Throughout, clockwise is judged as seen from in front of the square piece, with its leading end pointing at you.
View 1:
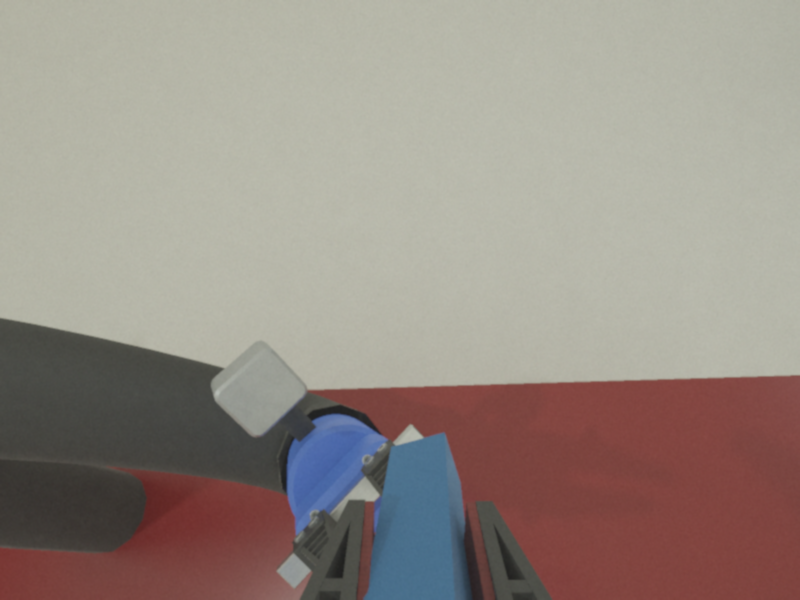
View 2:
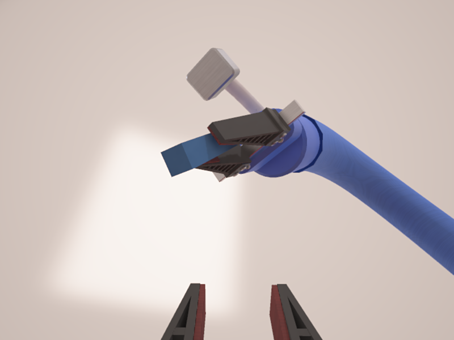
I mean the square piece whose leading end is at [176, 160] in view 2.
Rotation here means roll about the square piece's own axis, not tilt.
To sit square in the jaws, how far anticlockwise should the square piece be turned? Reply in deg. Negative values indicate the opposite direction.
18.1
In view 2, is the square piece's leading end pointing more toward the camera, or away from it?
toward
